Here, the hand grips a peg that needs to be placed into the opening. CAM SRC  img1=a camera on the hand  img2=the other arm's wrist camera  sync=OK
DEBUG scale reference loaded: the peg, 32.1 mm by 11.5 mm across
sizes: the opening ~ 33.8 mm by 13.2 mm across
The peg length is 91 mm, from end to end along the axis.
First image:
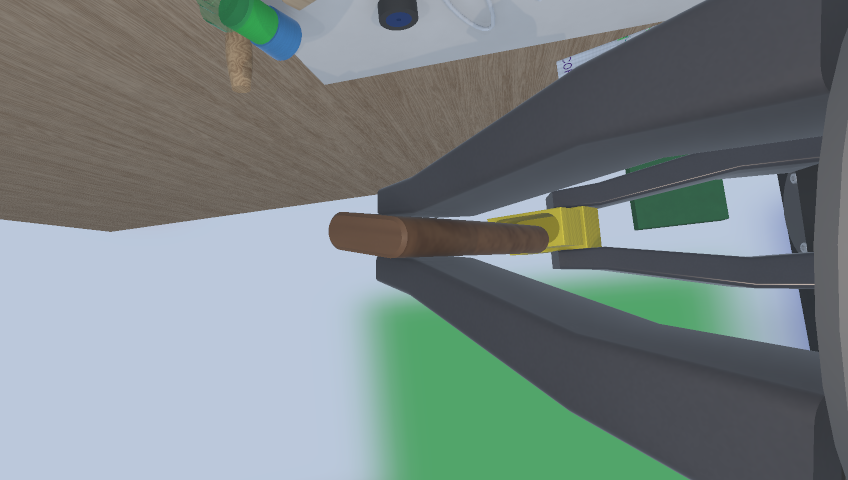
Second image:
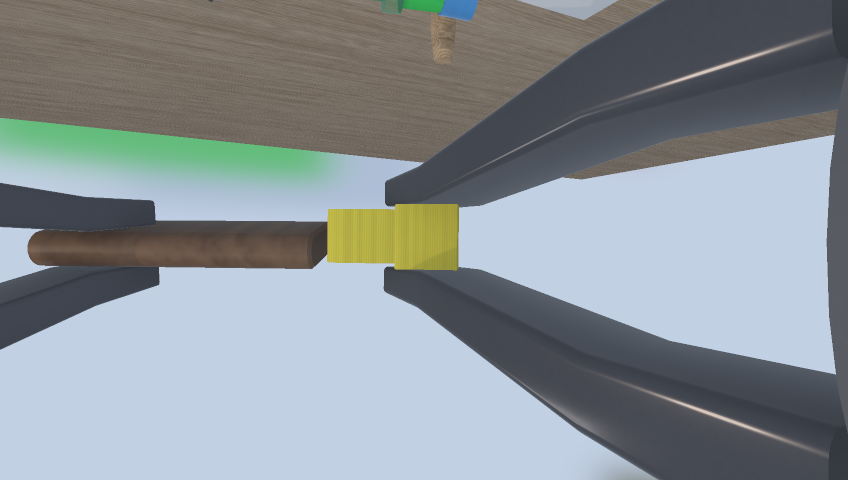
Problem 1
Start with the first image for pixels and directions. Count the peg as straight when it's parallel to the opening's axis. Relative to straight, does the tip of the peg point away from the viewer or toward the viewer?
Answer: away
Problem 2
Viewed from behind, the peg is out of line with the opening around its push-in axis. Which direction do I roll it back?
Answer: Counterclockwise
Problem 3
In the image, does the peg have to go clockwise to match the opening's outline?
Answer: No.
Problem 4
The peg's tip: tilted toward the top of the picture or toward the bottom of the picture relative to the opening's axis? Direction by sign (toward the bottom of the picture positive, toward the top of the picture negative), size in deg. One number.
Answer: 0
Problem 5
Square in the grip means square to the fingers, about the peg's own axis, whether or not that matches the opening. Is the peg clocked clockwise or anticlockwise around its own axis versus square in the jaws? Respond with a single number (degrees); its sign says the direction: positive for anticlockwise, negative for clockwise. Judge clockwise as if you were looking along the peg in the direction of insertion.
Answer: -4
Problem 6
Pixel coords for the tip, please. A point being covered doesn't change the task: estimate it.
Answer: (515, 237)
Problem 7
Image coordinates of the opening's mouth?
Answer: (523, 231)
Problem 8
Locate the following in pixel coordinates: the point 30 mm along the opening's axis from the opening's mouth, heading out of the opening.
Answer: (486, 229)
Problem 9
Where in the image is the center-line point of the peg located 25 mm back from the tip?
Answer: (484, 236)
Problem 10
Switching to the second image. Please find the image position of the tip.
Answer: (323, 243)
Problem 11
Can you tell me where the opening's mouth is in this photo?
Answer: (341, 235)
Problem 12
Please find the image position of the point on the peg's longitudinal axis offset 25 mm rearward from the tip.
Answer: (250, 243)
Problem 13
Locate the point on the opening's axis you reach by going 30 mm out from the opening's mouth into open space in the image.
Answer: (254, 234)
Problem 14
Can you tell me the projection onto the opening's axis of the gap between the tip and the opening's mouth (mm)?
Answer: 6.4
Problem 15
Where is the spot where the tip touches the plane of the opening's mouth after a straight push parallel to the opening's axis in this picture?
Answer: (342, 243)
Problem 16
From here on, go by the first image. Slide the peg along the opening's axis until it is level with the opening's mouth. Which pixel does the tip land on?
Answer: (522, 237)
